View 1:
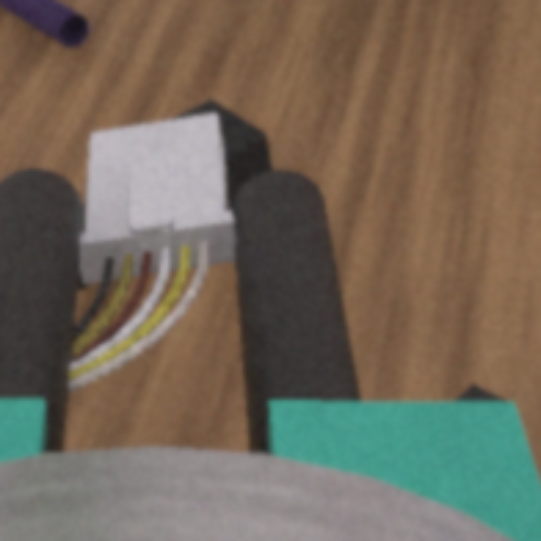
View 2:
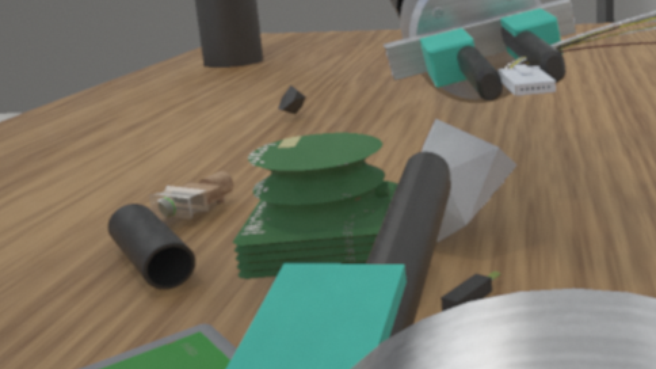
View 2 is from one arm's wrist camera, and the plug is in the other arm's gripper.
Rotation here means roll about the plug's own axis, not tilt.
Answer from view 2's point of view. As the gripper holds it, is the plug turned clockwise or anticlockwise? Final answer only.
clockwise

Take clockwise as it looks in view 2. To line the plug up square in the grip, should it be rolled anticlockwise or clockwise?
anticlockwise

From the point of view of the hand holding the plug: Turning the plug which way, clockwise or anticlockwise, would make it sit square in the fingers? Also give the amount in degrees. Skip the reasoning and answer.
clockwise, 11°

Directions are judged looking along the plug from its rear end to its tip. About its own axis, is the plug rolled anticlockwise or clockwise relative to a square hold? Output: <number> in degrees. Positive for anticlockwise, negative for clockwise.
11

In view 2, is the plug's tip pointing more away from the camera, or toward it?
toward
